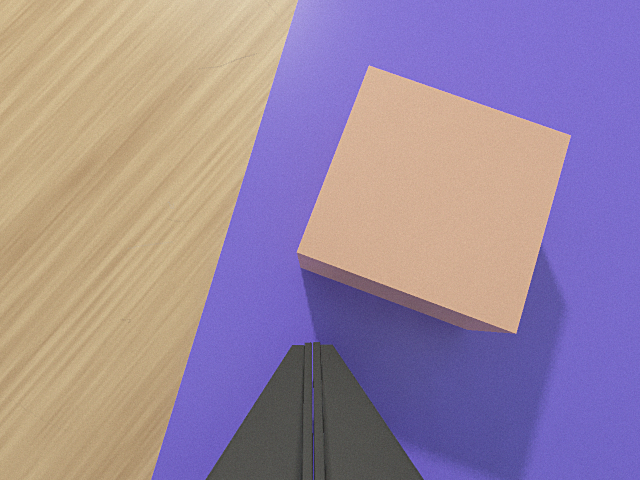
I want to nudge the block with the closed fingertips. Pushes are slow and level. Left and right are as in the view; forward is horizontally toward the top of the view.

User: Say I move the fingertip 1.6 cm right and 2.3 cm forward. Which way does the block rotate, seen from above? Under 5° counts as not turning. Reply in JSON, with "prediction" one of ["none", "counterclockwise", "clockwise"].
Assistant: {"prediction": "none"}

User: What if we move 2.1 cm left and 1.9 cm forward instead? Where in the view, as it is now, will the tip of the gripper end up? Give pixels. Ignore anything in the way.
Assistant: (216, 286)

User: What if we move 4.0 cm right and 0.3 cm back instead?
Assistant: (501, 387)

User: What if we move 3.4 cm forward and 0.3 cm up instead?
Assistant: (313, 216)
